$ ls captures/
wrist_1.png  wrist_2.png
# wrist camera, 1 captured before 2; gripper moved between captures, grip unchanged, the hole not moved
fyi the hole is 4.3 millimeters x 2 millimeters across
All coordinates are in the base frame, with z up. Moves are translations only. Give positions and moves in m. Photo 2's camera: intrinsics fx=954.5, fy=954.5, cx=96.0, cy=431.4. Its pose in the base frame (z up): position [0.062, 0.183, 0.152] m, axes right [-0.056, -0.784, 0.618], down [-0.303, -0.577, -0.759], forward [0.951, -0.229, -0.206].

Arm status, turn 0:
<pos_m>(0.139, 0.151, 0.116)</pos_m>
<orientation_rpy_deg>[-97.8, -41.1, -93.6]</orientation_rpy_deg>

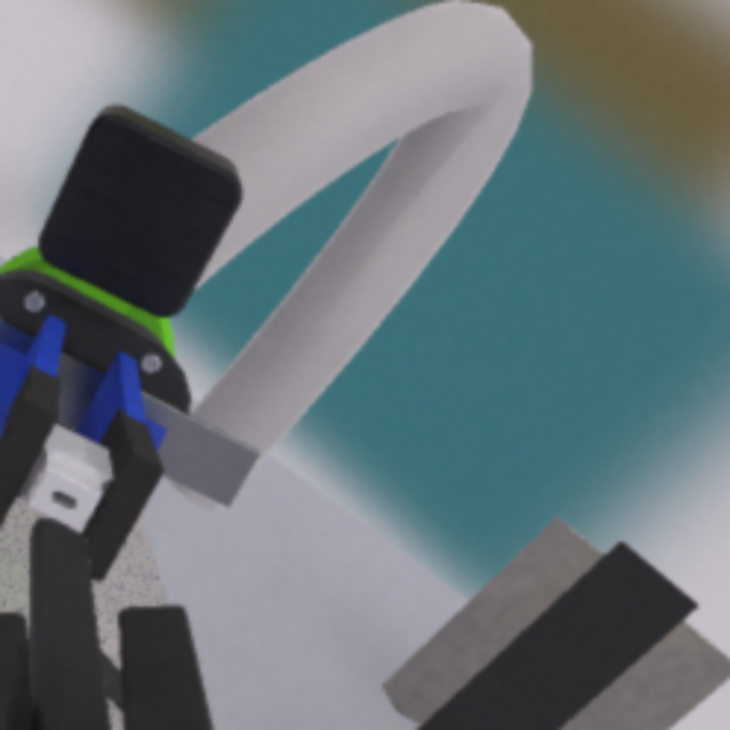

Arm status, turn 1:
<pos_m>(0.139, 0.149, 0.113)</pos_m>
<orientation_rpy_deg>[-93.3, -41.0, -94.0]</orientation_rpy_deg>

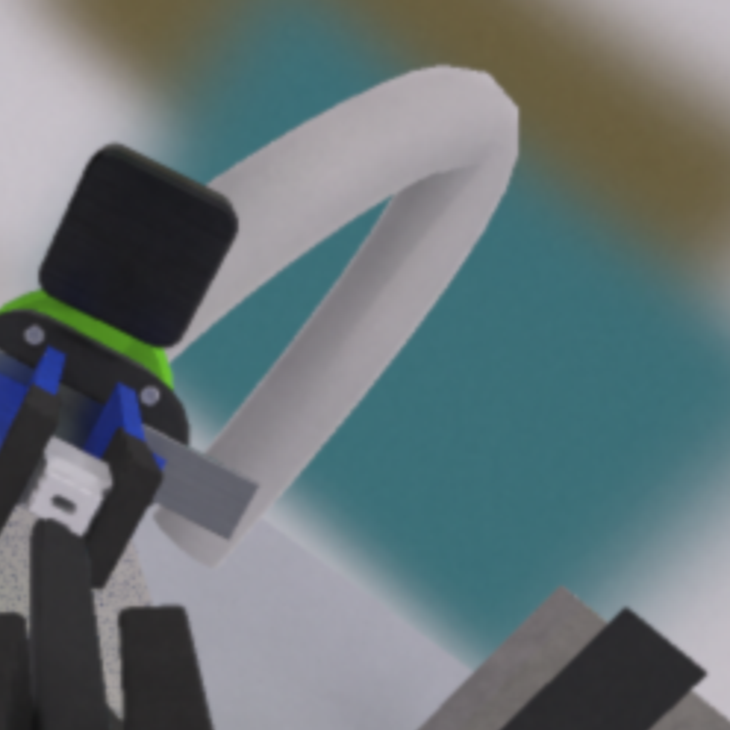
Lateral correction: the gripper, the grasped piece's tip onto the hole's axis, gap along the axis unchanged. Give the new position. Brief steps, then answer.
Now at (0.139, 0.149, 0.113)
Move by (0.000, 0.000, 0.001)
x: 0.139 + 0.000 = 0.139
y: 0.149 + 0.000 = 0.149
z: 0.113 + 0.001 = 0.114
Answer: (0.139, 0.149, 0.114)
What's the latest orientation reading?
[-93.3, -41.0, -94.0]
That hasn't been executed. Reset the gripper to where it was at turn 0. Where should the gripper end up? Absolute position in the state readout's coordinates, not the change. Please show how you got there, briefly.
Now at (0.139, 0.149, 0.113)
Move by (0.000, 0.002, 0.003)
x: 0.139 + 0.000 = 0.139
y: 0.149 + 0.002 = 0.151
z: 0.113 + 0.003 = 0.116
Answer: (0.139, 0.151, 0.116)
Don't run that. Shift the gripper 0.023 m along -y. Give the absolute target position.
(0.139, 0.126, 0.113)
